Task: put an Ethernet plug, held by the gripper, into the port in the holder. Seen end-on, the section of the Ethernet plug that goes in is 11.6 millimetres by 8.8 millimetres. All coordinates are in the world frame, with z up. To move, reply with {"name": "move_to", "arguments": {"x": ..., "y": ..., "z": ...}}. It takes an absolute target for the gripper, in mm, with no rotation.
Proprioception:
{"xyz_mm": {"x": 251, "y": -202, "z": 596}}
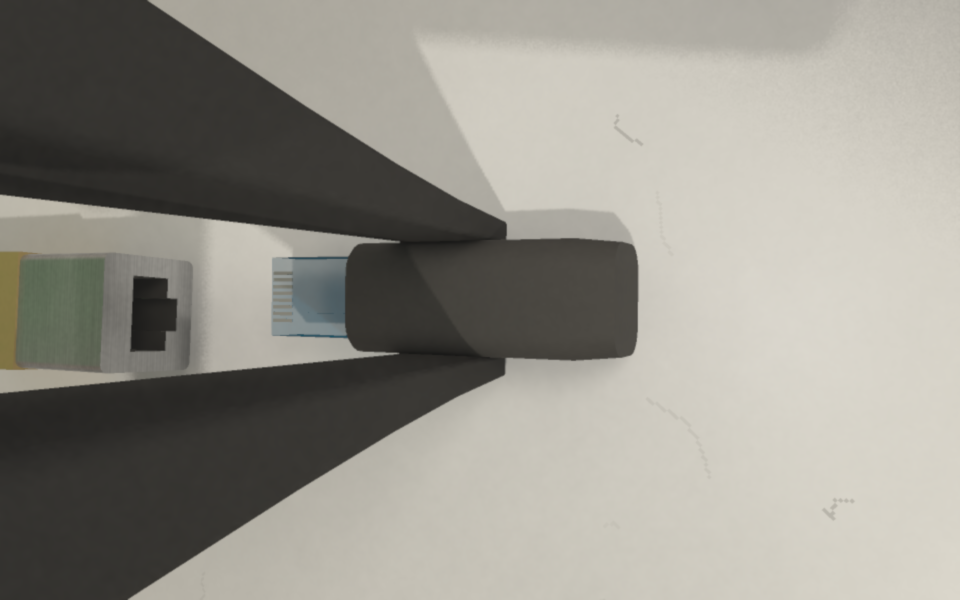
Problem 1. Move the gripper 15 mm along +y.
{"name": "move_to", "arguments": {"x": 251, "y": -187, "z": 596}}
